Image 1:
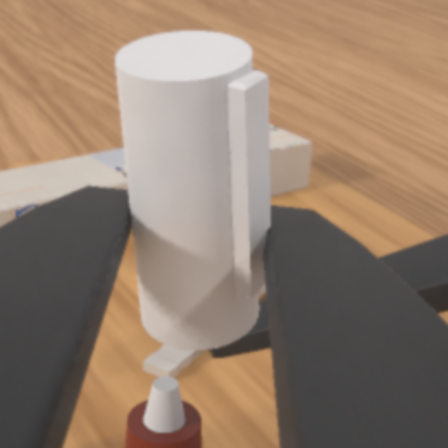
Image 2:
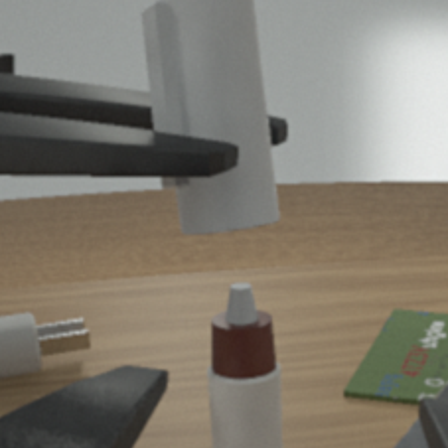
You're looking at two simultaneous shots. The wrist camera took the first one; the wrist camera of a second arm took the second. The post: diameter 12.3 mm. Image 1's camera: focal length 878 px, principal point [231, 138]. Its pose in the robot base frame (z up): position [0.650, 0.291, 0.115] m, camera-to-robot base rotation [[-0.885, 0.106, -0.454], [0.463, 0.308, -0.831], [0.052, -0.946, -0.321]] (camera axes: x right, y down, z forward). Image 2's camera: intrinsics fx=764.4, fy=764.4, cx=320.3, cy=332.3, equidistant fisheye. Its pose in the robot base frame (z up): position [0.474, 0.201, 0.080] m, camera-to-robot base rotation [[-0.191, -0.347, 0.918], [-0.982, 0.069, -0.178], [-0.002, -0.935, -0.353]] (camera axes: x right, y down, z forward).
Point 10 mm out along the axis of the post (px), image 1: [167, 323]
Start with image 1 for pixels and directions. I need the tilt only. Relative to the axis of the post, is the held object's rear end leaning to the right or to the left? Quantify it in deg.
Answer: Left, 5.2 degrees
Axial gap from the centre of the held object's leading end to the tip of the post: 12 mm
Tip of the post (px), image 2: [240, 285]
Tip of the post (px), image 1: [165, 383]
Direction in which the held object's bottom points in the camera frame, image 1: [0.04, 0.89, 0.45]
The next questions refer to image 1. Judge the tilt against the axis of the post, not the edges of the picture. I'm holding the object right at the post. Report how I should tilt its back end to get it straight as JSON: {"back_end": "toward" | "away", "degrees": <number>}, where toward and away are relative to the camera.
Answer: {"back_end": "away", "degrees": 7.9}
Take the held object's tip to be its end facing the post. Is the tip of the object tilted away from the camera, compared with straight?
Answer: Yes
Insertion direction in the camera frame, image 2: [0.00, 0.94, 0.35]
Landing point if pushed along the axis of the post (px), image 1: [197, 383]
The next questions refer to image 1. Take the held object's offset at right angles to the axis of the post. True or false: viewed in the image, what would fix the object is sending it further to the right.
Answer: False
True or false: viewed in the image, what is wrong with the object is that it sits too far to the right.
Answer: True
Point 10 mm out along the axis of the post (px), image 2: [238, 231]
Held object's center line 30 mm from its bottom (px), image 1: [188, 123]
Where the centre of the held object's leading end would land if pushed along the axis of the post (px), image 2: [233, 293]
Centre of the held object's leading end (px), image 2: [230, 227]
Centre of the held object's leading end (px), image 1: [200, 312]
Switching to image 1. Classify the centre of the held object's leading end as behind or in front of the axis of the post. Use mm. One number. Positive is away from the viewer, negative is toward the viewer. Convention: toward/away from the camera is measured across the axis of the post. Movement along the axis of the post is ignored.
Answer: 0
